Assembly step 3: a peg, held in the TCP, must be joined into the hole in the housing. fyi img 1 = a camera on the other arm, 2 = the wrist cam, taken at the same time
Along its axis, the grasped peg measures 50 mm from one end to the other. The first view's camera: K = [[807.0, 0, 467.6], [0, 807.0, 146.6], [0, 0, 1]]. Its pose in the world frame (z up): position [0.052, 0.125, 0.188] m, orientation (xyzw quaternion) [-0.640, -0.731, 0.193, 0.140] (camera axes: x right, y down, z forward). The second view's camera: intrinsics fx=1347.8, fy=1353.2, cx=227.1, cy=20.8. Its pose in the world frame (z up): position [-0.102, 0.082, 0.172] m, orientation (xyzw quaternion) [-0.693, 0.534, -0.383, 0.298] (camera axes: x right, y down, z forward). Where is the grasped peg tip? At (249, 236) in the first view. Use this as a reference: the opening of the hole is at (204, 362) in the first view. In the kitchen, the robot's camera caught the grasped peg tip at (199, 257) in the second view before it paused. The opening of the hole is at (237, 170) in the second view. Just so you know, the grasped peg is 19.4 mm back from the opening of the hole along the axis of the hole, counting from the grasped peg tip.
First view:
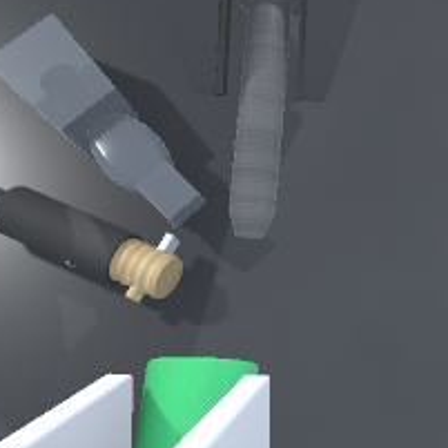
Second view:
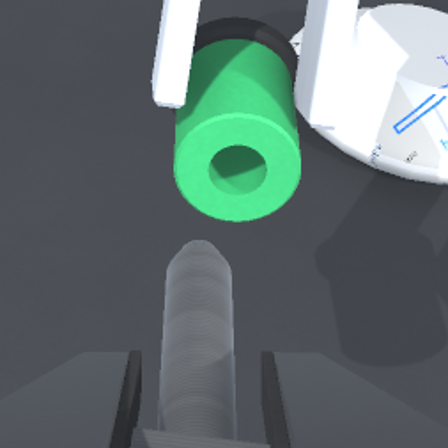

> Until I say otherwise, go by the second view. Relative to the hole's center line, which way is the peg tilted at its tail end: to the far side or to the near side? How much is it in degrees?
Near side, 7°
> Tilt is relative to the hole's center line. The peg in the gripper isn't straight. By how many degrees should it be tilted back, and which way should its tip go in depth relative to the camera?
7°, tip toward the camera
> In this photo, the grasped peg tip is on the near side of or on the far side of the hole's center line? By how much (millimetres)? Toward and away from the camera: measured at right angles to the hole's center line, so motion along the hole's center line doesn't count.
Near side, 1.0 mm
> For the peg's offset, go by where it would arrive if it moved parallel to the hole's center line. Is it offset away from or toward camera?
Toward
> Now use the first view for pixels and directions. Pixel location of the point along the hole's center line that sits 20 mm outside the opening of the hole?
(220, 232)
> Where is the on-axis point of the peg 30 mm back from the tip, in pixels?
(266, 57)
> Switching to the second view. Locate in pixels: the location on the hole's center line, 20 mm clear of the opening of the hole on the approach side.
(241, 267)
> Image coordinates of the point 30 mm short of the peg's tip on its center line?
(196, 420)
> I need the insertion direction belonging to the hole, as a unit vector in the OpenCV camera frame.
[-0.01, -0.44, 0.90]
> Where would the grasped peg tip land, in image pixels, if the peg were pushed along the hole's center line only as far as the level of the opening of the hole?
(200, 163)
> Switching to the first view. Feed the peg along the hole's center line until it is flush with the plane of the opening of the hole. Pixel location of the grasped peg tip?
(235, 363)
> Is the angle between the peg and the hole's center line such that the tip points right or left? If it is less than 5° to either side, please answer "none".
none
